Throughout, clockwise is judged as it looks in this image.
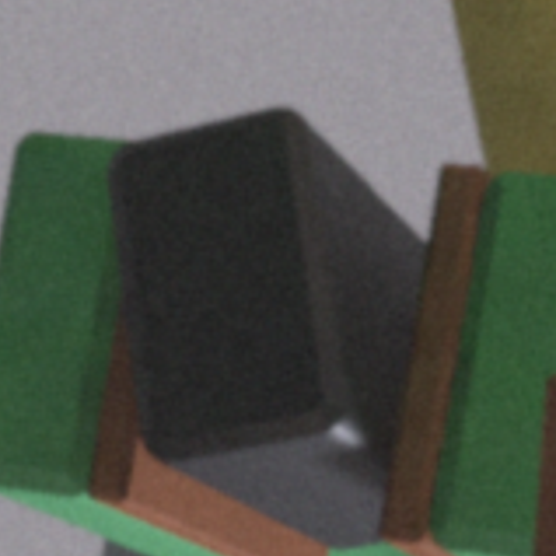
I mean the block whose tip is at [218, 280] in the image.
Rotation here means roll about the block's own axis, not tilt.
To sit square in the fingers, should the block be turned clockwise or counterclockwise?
Clockwise
